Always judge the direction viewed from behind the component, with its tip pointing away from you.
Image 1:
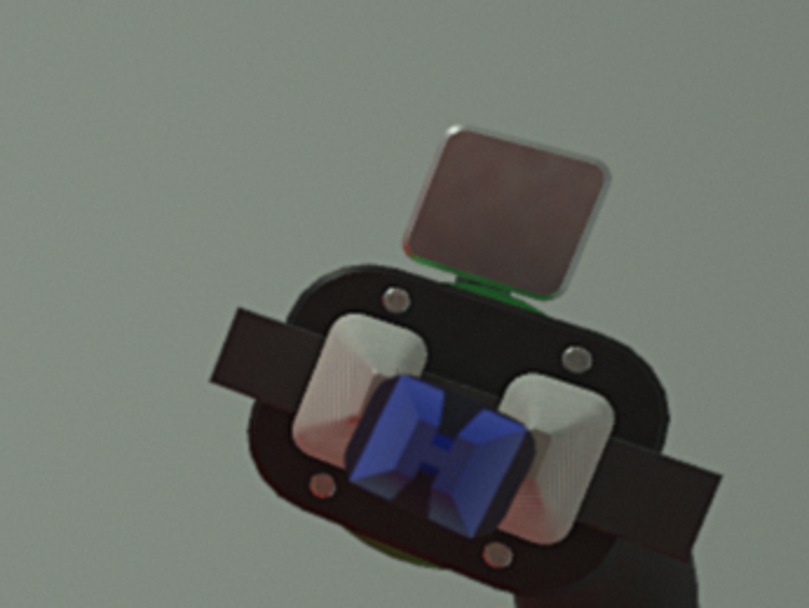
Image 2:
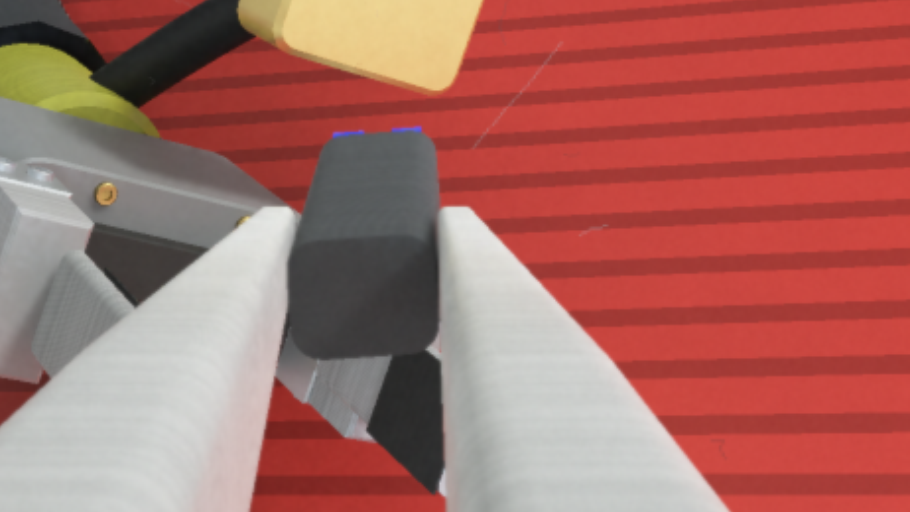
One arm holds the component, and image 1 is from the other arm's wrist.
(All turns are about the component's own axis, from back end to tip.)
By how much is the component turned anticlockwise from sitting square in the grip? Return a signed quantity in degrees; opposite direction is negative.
4.3
